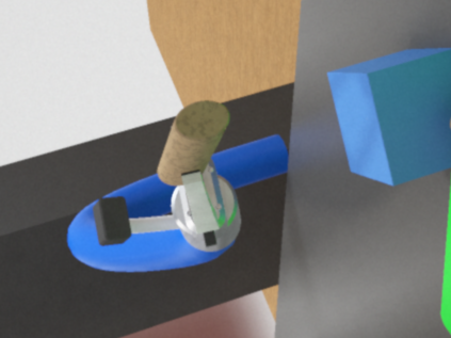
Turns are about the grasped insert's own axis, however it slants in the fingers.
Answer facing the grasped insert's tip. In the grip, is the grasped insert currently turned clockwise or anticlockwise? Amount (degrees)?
10° anticlockwise
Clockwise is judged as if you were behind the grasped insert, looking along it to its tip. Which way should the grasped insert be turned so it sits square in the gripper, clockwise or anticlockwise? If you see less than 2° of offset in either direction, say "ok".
Anticlockwise
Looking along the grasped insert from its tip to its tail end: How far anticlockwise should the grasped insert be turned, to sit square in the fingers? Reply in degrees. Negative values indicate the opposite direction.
-10
